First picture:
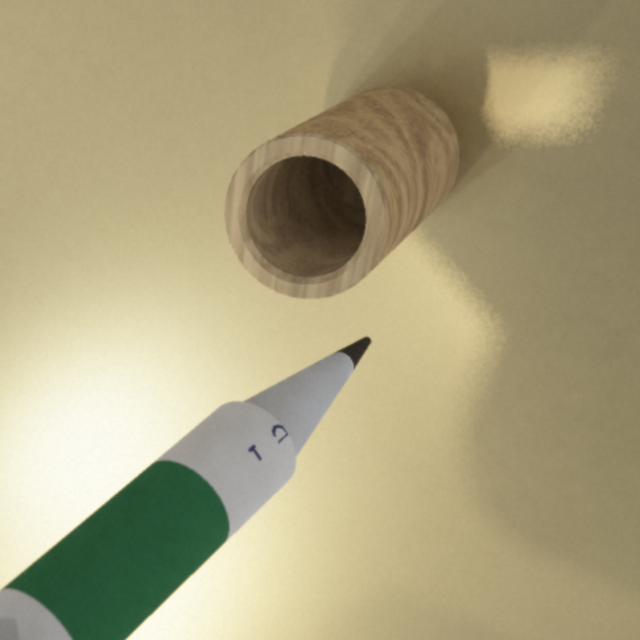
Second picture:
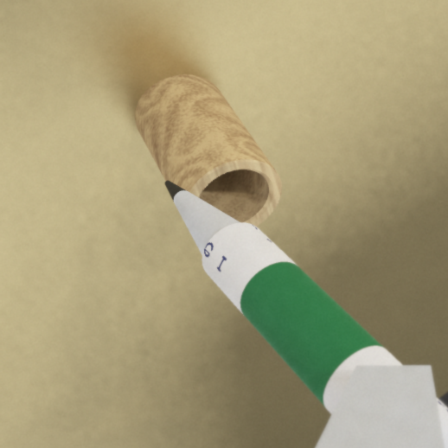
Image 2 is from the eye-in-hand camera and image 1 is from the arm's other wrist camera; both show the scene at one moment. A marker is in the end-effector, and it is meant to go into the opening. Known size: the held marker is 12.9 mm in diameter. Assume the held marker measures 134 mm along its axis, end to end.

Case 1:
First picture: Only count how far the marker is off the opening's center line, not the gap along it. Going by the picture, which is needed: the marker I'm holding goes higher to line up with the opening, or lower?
higher

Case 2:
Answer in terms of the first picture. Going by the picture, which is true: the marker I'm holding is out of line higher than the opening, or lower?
lower

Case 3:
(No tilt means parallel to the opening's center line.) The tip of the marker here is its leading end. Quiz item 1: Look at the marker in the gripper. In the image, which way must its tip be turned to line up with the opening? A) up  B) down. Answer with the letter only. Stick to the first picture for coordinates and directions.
B

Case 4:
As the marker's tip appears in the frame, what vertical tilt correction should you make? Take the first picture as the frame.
Tip tilted down

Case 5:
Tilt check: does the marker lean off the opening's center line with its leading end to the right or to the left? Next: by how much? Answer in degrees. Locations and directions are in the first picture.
9 degrees right

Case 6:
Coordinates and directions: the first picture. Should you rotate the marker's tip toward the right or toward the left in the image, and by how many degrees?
Toward the left, 9°
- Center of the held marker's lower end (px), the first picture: [367, 340]
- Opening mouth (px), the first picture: [301, 219]
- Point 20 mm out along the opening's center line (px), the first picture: [246, 259]
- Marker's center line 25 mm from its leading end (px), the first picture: [275, 423]
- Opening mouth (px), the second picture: [235, 201]
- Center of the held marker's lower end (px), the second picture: [167, 182]
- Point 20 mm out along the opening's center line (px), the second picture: [268, 254]
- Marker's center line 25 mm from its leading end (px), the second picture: [220, 237]
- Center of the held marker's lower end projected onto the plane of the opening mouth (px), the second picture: [164, 178]
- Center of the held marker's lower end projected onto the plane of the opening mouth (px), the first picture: [371, 336]
